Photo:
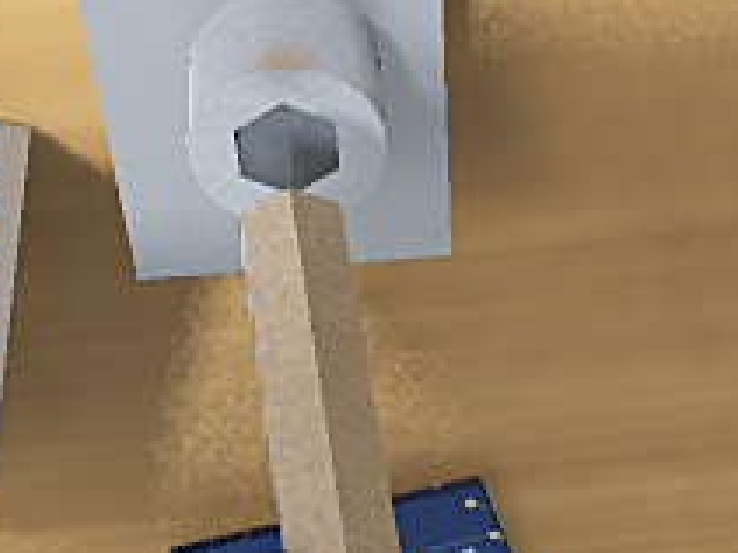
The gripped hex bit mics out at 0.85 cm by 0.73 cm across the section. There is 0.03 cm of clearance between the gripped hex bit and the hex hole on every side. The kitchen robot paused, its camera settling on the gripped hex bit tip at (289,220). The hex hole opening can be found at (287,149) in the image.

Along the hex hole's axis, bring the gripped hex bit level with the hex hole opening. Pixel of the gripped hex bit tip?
(286,126)

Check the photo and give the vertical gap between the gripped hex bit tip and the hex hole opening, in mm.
10.8 mm

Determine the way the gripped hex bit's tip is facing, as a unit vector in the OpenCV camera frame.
[-0.13, -0.86, 0.49]

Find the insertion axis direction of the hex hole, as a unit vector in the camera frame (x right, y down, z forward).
[-0.04, -0.77, 0.63]

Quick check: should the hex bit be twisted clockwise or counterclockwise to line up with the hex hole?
counterclockwise

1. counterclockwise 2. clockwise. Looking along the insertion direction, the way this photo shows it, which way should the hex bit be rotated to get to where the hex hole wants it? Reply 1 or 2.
1

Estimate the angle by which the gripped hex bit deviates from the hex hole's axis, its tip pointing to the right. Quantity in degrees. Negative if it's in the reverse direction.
-6

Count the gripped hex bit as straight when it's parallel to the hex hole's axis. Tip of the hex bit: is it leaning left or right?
Left.

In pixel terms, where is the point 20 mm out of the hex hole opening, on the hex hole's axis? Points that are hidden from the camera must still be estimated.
(292,331)

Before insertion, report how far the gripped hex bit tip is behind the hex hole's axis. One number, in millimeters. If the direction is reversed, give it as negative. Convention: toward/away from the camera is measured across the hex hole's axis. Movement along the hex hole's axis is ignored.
-2.3

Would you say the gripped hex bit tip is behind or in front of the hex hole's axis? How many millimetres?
In front, 2.3 mm

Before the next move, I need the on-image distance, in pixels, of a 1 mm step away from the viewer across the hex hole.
10.1

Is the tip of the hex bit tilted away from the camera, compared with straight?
No

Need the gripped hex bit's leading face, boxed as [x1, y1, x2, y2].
[246, 189, 332, 250]

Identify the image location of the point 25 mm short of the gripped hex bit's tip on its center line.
(334,513)
